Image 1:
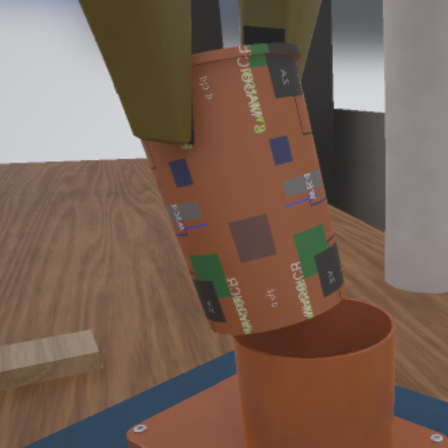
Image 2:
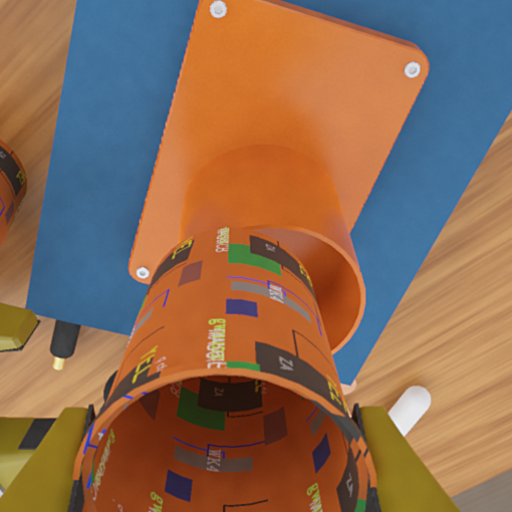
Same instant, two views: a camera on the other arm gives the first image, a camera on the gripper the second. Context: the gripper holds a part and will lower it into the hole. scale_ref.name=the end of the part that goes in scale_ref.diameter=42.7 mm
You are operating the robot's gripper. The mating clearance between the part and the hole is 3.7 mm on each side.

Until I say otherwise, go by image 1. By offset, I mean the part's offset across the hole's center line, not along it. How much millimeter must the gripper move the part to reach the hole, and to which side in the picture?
11.0 mm to the right

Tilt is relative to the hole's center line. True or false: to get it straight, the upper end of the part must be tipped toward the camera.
True

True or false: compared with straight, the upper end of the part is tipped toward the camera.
False

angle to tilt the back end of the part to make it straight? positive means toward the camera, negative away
+4.5°

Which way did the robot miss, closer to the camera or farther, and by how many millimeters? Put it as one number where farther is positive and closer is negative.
-6.1 mm

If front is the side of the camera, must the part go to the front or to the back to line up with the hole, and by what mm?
To the back, 6.1 mm.

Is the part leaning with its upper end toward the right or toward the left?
Its upper end is leaning toward the left.

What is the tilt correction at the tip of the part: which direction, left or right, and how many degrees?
Left, 11.7°
